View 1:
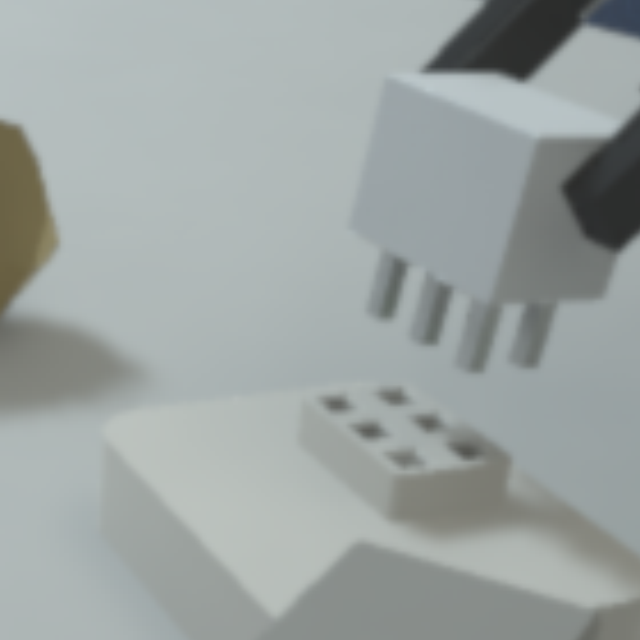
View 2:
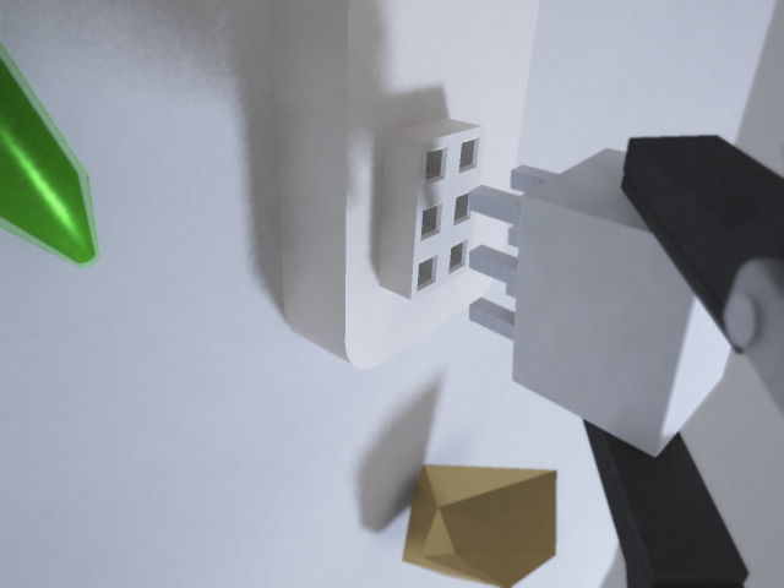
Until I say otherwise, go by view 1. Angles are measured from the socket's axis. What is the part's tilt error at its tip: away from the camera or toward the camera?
The tip is off by 2° toward the camera.
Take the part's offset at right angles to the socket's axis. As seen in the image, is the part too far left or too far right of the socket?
Too far right
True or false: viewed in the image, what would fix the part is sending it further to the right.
False
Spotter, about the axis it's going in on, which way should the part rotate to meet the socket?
Clockwise
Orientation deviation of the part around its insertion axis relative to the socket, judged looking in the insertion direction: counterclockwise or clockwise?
counterclockwise
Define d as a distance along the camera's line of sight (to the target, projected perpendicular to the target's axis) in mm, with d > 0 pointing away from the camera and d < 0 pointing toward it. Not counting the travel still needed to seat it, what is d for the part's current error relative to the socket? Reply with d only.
3.8
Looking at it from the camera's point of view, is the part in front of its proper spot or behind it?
behind
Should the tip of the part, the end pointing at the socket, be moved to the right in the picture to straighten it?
Yes
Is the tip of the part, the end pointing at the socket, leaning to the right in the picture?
No
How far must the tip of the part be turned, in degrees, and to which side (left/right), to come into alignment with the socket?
6 degrees, right
